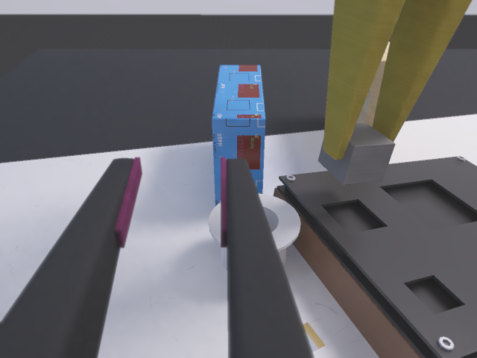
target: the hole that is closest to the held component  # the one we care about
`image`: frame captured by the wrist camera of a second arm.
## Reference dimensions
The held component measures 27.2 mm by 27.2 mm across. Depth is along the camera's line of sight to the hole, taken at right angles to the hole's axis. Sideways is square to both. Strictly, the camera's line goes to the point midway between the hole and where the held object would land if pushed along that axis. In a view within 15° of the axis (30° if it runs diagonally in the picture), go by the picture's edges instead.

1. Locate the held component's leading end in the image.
[349, 171]
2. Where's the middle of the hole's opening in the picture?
[353, 215]
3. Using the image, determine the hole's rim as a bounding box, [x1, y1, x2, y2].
[320, 199, 388, 233]
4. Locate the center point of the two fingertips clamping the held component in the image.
[355, 152]
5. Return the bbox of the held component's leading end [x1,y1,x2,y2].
[318, 158, 381, 185]
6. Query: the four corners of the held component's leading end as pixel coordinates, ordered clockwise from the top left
[318, 161], [355, 158], [381, 181], [343, 185]
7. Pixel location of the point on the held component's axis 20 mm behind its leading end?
[358, 140]
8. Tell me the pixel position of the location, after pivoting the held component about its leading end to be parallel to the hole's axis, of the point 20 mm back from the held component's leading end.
[358, 140]
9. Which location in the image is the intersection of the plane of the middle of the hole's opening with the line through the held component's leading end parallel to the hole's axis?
[340, 202]
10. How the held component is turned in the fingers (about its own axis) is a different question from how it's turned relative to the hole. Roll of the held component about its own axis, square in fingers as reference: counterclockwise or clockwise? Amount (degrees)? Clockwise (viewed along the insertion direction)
Clockwise, 6 deg
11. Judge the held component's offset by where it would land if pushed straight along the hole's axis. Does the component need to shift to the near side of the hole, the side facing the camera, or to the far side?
near
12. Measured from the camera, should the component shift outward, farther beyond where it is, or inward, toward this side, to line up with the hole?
Inward
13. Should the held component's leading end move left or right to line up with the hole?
Right
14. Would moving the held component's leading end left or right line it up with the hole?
Right
